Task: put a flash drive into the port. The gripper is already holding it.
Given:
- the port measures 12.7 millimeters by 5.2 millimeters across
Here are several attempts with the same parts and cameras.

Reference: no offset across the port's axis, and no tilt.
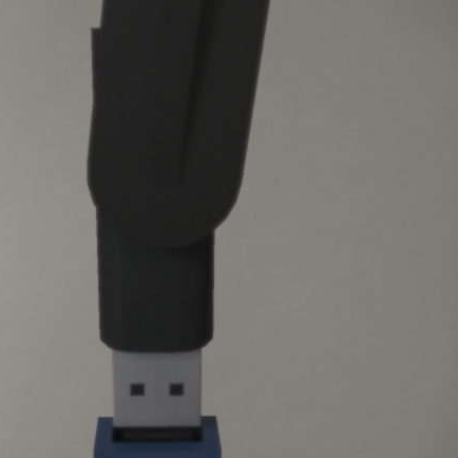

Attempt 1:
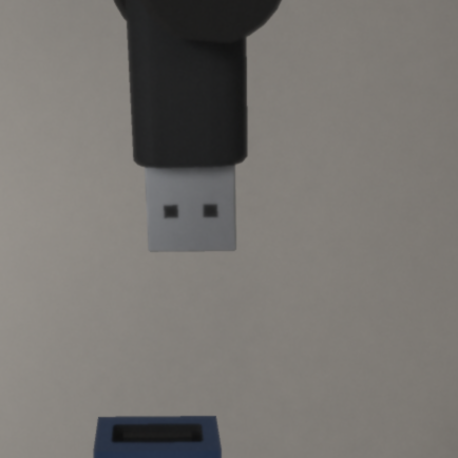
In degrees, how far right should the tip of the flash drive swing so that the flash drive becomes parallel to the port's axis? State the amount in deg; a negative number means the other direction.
-2
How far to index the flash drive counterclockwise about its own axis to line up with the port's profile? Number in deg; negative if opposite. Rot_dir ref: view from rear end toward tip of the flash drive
+6
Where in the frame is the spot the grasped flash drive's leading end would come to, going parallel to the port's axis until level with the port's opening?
(192, 413)

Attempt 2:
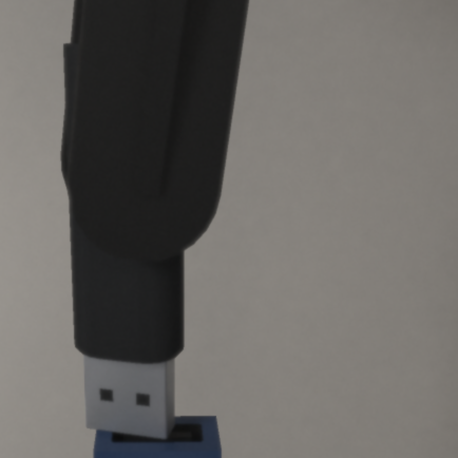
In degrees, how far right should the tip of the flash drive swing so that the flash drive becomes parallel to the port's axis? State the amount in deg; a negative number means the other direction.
0
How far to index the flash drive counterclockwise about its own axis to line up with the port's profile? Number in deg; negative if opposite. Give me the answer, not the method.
+16
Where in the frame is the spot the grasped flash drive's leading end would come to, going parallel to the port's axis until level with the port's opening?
(130, 427)

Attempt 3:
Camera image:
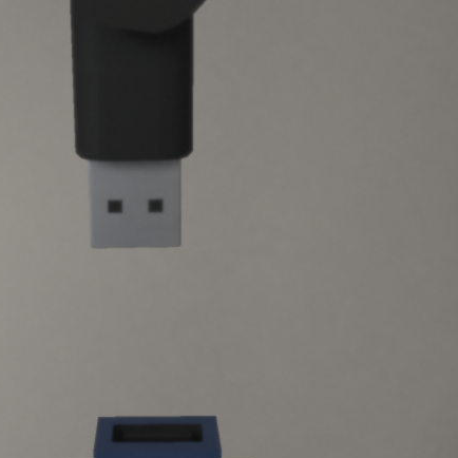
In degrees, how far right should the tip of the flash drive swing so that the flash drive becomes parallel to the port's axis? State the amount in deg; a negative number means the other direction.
0
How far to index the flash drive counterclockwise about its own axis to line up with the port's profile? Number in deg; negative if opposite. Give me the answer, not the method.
-2
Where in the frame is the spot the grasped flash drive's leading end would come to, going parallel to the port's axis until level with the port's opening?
(138, 422)

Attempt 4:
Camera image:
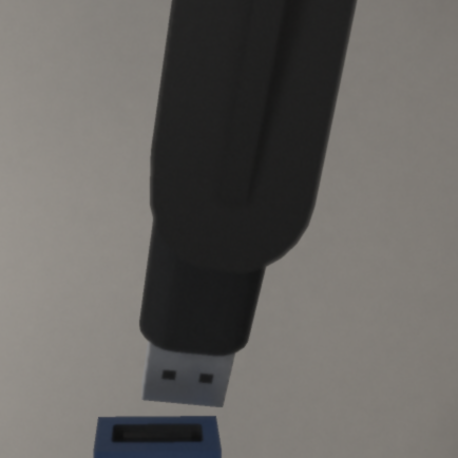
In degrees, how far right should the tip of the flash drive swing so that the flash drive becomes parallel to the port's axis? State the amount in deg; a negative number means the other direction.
+7
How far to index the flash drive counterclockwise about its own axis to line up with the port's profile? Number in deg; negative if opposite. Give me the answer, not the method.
0
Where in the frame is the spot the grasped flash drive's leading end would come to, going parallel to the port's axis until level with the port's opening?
(181, 409)

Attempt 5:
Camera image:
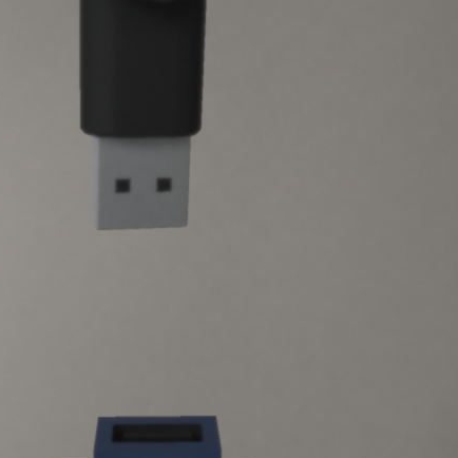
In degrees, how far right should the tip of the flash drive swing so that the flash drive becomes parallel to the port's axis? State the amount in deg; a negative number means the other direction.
+2
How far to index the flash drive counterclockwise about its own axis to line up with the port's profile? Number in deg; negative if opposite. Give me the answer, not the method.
-13
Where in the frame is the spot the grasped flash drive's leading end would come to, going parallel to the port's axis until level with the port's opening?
(141, 432)

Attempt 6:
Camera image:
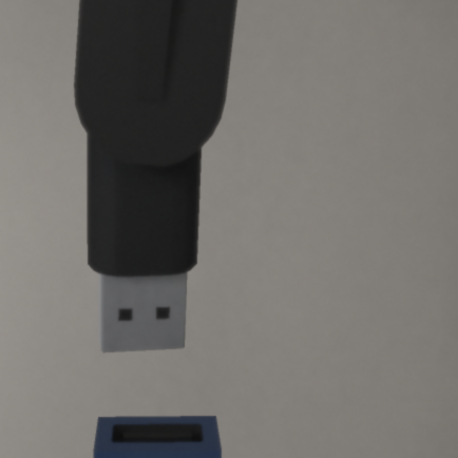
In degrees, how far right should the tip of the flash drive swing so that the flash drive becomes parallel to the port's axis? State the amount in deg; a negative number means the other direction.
+2
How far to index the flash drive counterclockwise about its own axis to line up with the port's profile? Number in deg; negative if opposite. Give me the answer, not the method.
-10
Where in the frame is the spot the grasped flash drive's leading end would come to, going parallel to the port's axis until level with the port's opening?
(141, 412)

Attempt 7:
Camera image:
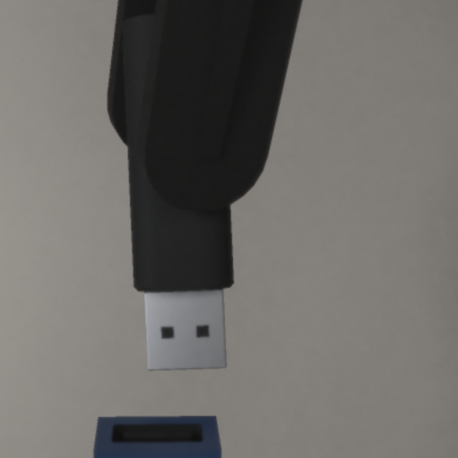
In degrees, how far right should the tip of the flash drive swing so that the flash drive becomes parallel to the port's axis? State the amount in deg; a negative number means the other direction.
-2
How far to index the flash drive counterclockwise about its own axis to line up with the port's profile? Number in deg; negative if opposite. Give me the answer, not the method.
+4
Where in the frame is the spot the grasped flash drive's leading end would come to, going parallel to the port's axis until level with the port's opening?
(187, 394)
